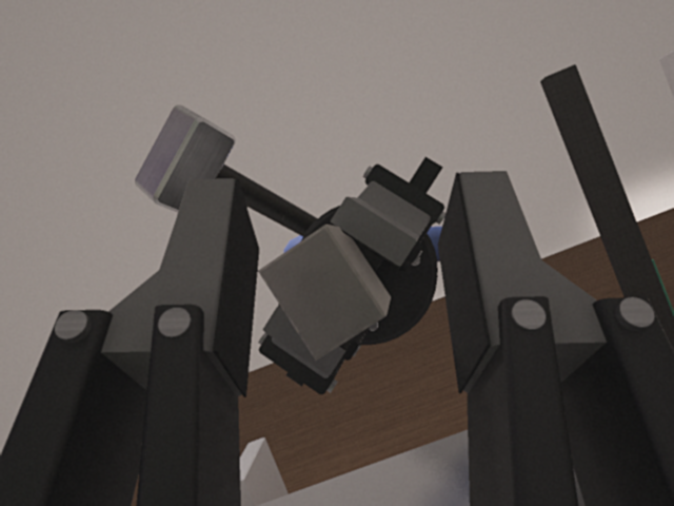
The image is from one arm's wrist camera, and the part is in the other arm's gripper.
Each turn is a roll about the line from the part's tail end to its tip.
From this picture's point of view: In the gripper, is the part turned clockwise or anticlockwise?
clockwise
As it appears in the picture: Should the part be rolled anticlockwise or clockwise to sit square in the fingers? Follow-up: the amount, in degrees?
24° anticlockwise
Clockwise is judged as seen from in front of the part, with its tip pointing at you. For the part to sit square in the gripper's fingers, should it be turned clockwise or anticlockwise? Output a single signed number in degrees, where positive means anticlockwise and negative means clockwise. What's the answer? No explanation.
24
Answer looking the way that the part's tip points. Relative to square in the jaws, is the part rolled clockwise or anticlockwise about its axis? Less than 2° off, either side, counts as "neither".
anticlockwise
